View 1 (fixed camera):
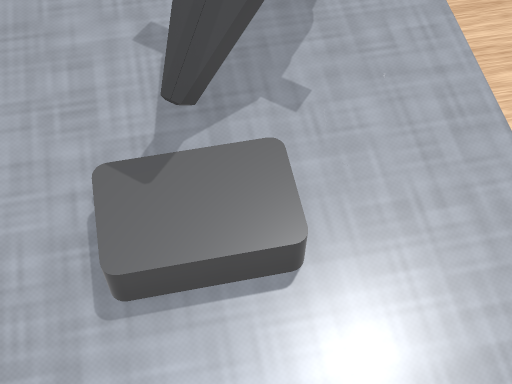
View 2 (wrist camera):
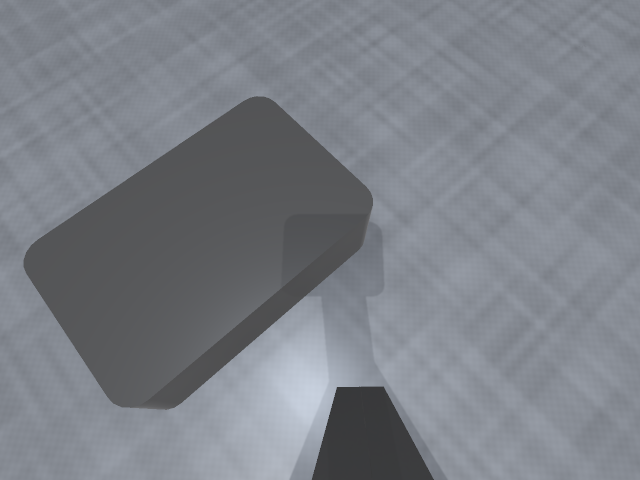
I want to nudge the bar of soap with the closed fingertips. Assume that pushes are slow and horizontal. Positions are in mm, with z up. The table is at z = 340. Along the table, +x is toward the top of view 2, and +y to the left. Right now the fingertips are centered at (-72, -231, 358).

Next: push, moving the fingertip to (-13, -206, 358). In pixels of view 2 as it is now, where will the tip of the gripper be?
(274, 212)

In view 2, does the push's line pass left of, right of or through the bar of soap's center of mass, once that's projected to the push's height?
Right of it

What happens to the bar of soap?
It slides, and turns counterclockwise by about 30° (seen from above).

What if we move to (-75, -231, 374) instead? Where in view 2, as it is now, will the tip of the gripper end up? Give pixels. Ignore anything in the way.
(364, 418)
